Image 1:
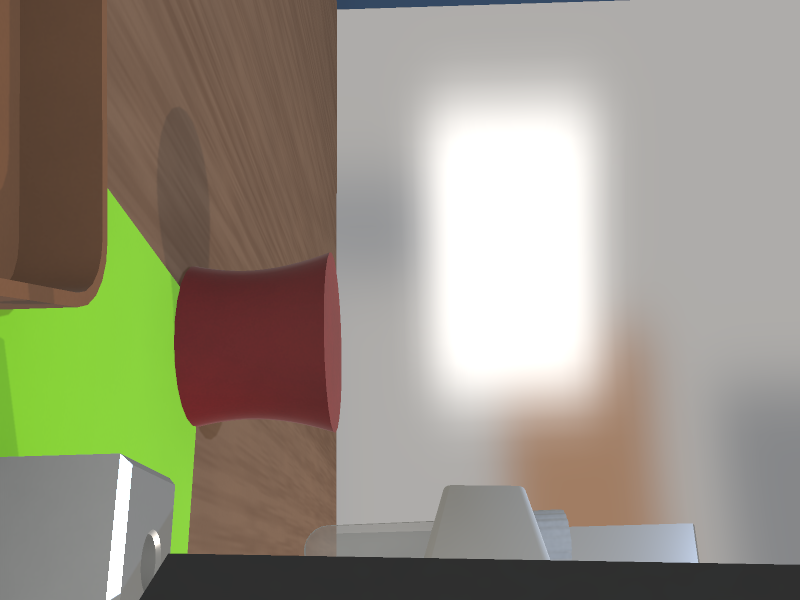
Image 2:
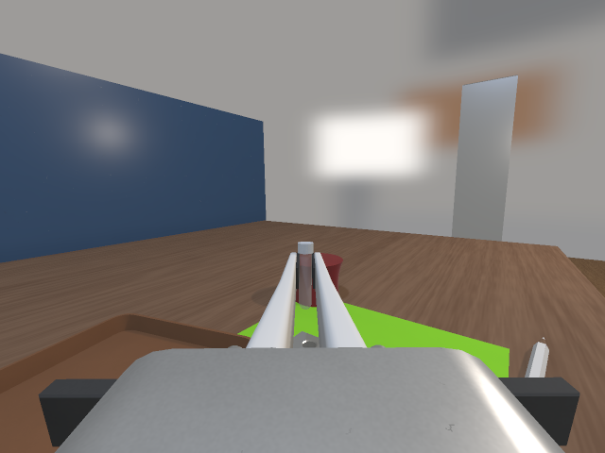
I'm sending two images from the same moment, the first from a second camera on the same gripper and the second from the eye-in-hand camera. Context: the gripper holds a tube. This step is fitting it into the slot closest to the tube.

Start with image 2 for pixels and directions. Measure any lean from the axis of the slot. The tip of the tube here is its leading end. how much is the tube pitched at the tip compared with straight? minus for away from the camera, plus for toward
+3°
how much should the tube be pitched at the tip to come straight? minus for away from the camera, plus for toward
-3°
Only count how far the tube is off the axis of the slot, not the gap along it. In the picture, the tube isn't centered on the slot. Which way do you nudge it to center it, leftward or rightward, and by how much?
Rightward, 2.5 mm
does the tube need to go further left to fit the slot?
no
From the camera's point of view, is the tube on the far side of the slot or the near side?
The near side
